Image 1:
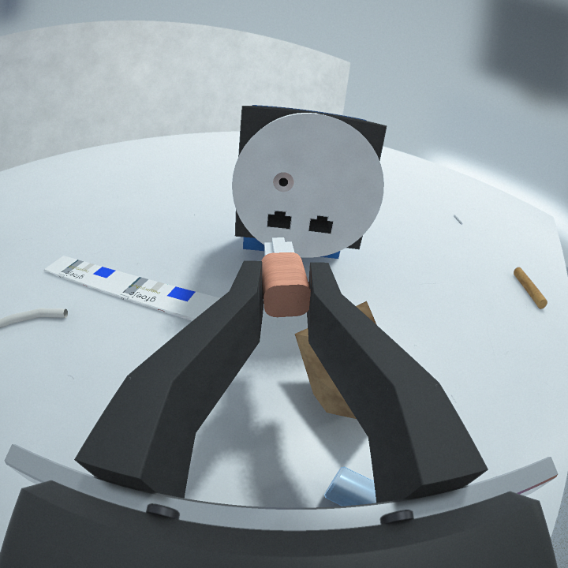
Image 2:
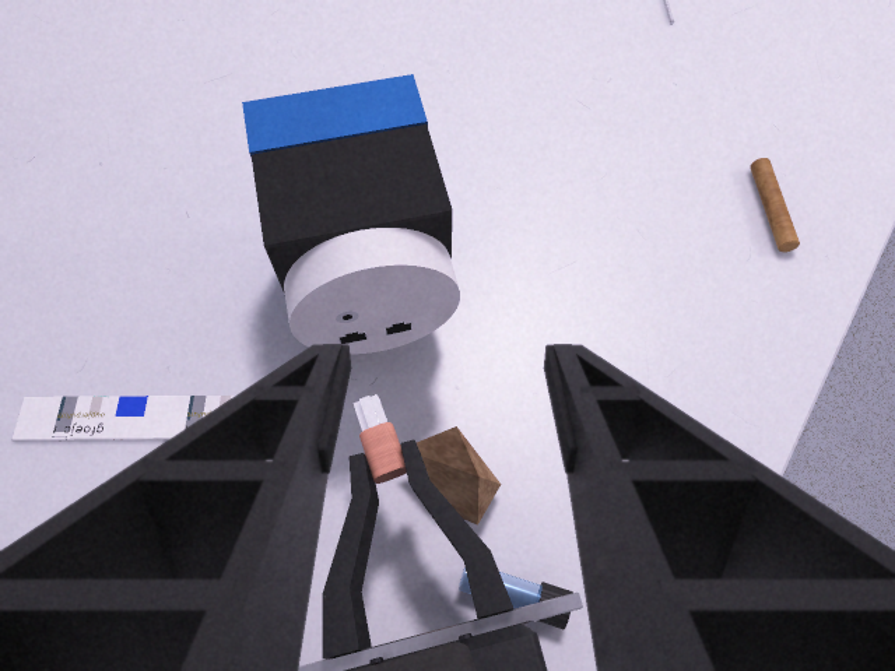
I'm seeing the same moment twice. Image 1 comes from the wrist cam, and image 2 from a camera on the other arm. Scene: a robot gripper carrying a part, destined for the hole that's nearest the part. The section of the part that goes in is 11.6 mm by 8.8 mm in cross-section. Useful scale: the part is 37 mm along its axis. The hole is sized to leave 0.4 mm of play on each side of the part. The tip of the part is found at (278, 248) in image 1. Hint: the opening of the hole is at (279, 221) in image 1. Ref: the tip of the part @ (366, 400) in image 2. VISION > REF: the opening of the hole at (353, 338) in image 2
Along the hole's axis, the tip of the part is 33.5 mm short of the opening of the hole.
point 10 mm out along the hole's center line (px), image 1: (278, 229)
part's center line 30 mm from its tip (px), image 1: (285, 289)
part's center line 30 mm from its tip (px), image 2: (386, 460)
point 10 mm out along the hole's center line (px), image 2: (356, 356)
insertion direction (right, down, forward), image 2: [-0.23, -0.87, 0.43]
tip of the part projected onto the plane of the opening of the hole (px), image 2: (353, 337)
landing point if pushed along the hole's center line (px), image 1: (280, 220)
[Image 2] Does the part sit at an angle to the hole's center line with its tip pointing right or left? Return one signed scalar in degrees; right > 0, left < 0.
-7
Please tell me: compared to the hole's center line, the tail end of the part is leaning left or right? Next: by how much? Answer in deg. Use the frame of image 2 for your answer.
right, 7°
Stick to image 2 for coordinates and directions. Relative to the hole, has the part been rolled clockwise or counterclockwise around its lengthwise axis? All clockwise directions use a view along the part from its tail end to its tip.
counterclockwise
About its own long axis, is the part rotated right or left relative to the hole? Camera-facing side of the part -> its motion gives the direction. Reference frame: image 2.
left
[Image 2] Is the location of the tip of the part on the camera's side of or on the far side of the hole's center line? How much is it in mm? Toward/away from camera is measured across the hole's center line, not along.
camera's side, 0.9 mm
